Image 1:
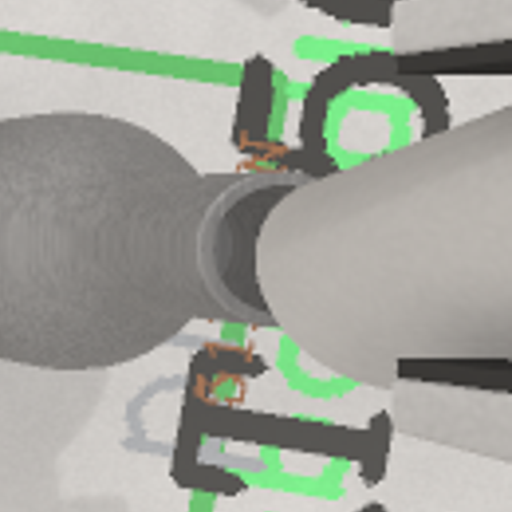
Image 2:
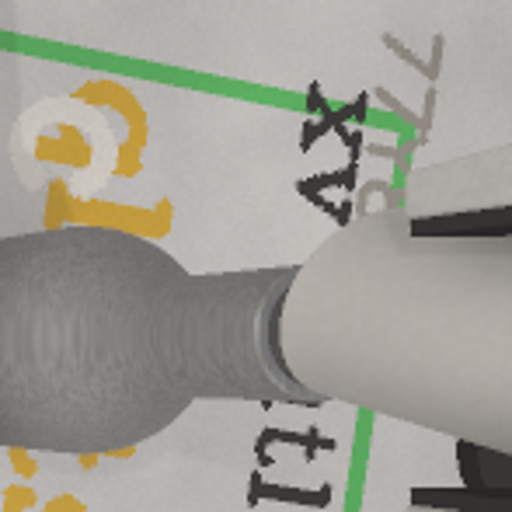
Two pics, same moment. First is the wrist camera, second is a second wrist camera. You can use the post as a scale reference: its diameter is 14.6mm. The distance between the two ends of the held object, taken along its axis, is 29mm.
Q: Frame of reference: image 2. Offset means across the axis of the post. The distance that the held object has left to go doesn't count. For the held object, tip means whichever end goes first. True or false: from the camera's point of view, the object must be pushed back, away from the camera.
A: True

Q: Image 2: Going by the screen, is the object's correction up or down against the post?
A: The correction is down on the screen.

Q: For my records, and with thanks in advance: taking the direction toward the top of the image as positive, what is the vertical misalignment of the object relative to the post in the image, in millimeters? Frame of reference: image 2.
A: +2.6 mm

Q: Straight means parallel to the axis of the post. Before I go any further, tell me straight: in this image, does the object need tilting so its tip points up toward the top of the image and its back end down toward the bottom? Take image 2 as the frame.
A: No
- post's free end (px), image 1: [282, 249]
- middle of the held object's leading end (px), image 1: [374, 281]
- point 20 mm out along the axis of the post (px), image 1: [499, 258]
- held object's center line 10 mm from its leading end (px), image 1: [483, 252]
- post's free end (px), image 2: [319, 332]
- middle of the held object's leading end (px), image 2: [369, 304]
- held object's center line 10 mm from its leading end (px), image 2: [484, 330]
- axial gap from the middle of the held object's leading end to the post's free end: 6.8 mm
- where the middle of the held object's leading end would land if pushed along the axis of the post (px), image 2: [300, 308]
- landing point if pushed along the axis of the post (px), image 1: [308, 276]
